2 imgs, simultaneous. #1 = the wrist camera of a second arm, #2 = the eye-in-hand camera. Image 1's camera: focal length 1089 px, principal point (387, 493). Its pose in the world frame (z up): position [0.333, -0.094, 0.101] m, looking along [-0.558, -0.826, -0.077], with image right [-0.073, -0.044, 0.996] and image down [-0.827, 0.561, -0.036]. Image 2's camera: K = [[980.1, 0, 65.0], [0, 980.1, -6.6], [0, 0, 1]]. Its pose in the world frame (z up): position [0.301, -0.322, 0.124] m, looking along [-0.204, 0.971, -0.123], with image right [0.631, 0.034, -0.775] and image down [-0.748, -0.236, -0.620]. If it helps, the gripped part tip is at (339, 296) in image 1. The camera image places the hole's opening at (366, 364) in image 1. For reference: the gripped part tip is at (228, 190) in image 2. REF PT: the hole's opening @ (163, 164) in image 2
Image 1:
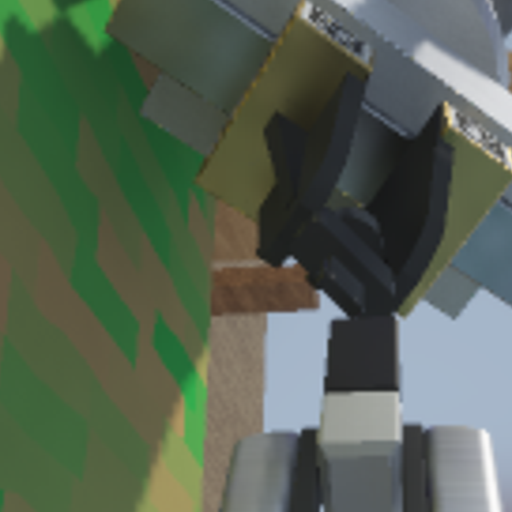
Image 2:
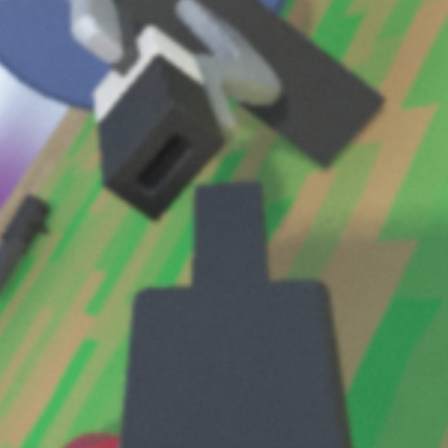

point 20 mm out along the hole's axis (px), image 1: (369, 299)
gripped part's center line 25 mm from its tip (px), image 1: (344, 268)
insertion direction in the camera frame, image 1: [0.00, 0.56, -0.83]
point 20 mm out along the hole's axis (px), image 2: (184, 255)
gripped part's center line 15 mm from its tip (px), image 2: (231, 293)
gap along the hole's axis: 10.0 mm
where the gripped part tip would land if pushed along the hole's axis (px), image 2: (214, 150)
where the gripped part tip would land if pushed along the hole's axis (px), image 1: (336, 329)
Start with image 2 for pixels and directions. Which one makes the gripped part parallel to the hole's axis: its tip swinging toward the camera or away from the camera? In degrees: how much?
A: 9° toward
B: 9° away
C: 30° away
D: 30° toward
B
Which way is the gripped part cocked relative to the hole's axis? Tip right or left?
right
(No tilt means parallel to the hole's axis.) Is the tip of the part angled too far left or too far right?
Too far right
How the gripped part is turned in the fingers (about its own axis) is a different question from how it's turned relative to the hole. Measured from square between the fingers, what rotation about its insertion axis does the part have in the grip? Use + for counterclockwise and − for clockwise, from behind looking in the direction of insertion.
11°
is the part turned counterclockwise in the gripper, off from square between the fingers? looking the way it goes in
yes
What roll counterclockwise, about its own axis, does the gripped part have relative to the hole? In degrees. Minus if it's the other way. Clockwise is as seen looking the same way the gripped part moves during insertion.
-42
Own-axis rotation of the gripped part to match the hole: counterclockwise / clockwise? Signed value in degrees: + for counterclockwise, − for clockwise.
42
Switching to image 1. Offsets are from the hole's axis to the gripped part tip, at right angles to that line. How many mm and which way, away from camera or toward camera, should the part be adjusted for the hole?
4.5 mm away from the camera.
